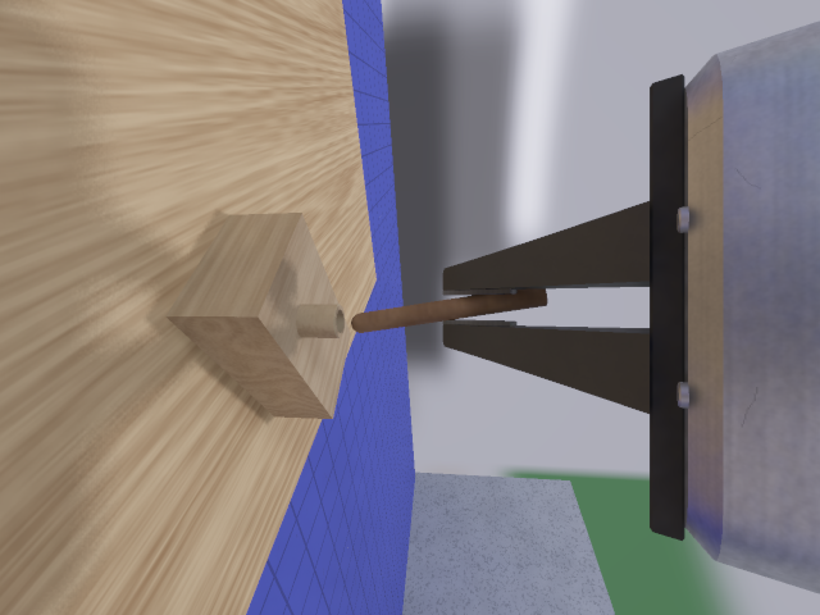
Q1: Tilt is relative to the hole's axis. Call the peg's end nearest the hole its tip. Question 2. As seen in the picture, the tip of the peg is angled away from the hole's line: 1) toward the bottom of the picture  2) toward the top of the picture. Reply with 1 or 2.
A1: 1
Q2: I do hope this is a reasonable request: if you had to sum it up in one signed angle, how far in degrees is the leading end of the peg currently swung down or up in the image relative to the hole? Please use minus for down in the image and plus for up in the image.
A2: -9°
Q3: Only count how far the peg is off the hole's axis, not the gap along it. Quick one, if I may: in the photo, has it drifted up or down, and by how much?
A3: Down, 1.1 mm
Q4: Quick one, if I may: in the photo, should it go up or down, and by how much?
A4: Up, 1.1 mm
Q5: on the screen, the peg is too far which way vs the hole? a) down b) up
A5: a
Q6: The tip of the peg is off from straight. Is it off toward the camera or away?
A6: away
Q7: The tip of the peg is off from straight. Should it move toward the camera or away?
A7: toward
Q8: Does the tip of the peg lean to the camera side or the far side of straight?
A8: It leans to the far side, by 3°.
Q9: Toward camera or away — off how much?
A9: 3.5 mm away from the camera.
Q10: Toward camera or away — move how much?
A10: 3.5 mm toward the camera.
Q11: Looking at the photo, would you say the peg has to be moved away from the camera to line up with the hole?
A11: No
